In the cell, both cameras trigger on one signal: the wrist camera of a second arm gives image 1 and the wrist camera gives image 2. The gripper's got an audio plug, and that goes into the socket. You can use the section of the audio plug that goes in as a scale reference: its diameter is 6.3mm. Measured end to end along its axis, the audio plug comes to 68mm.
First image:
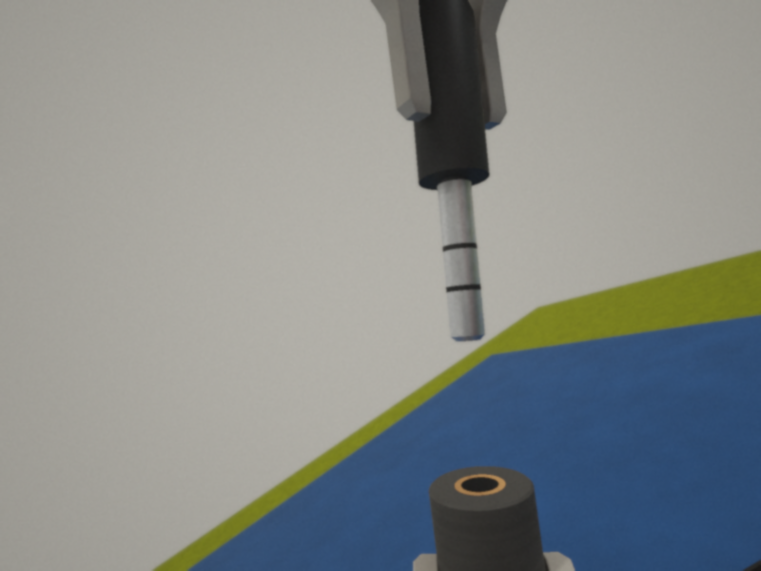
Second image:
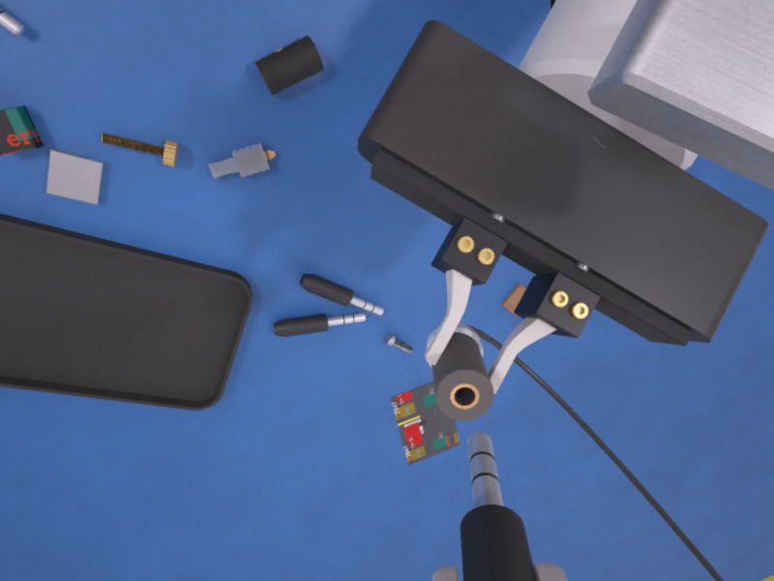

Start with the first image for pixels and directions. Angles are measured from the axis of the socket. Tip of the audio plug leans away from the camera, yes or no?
No
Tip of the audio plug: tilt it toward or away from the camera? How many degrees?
Away, 2.5°
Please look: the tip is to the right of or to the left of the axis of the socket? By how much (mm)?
1.3 mm right
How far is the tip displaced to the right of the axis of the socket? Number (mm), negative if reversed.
1.3
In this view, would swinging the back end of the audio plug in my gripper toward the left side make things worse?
No
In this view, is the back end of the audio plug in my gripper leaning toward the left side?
No
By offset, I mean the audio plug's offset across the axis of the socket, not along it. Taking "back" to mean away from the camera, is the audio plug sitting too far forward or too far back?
too far forward
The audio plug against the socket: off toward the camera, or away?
toward the camera
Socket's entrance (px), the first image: x=479, y=484
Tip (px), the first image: x=468, y=340
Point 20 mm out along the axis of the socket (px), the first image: x=465, y=376
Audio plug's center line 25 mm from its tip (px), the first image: x=456, y=206
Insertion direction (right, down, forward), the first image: [0.12, 0.99, -0.05]
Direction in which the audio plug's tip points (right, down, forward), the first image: [0.07, 0.99, -0.08]
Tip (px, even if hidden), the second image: x=479, y=439
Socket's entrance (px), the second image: x=464, y=396
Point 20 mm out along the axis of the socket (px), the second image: x=473, y=433
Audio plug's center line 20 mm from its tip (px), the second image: x=487, y=494
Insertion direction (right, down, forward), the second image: [0.04, -0.31, 0.95]
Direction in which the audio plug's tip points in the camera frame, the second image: [0.10, -0.32, 0.94]
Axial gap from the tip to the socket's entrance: 26.9 mm
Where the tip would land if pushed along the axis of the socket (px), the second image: x=466, y=388
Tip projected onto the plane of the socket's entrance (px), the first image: x=487, y=490
